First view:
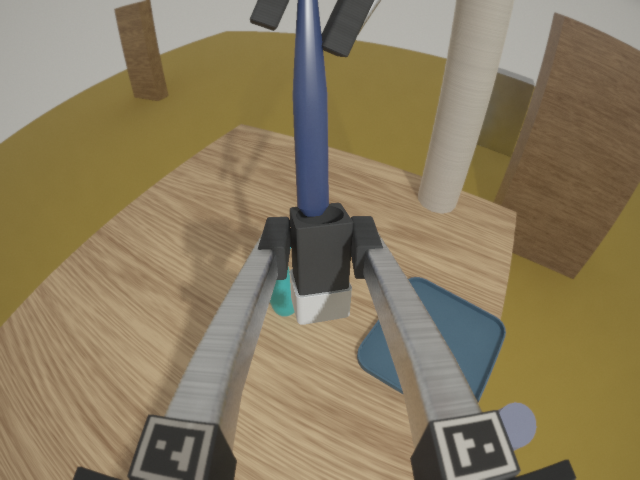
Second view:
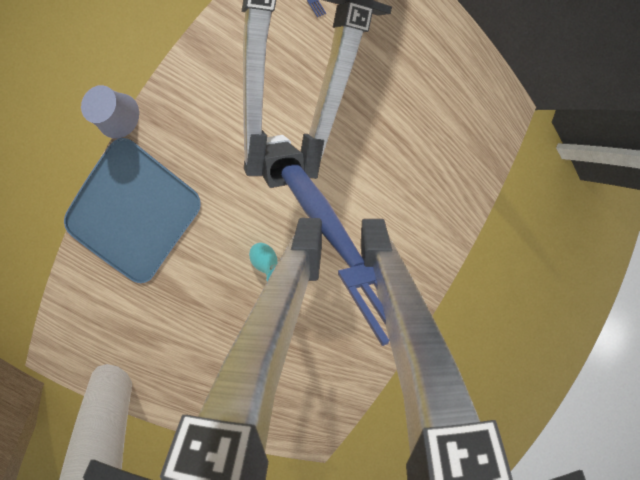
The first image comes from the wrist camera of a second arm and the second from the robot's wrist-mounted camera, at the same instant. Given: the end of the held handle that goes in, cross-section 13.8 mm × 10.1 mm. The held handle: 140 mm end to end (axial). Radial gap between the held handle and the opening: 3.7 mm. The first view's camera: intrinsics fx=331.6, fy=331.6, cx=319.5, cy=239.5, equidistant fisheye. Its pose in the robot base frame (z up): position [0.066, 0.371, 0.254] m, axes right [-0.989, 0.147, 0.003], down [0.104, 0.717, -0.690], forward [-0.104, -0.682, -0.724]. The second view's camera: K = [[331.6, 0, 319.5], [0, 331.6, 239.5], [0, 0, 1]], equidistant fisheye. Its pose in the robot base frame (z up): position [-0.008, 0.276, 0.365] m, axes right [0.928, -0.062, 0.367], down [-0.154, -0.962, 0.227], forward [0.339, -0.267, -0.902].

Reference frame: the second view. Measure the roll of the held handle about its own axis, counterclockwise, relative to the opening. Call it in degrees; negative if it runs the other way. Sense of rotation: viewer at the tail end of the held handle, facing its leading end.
-2
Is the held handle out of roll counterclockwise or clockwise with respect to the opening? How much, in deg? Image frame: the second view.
2 degrees clockwise
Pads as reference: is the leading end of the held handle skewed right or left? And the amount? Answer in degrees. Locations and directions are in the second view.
23 degrees left
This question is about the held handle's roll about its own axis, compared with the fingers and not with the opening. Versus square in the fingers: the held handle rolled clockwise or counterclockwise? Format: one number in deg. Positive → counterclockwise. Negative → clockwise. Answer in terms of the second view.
-3
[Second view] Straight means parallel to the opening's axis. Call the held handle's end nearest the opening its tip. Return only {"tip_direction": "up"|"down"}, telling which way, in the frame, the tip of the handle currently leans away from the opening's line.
{"tip_direction": "up"}
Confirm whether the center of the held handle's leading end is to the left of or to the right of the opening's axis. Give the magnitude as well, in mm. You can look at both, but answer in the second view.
3.0 mm right
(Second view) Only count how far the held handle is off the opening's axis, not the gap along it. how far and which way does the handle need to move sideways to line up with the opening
3.0 mm left
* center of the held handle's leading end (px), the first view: [313, 213]
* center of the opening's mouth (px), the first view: [320, 214]
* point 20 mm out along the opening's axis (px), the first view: [320, 171]
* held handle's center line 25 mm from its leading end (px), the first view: [311, 157]
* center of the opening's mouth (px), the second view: [285, 170]
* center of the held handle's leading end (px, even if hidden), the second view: [290, 170]
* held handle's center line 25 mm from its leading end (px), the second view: [301, 186]
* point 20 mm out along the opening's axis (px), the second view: [294, 180]
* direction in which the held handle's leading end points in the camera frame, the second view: [-0.34, -0.55, 0.77]
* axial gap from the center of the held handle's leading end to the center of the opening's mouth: 0.4 mm
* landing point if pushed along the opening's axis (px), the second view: [290, 170]
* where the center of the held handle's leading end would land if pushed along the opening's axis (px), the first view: [313, 214]
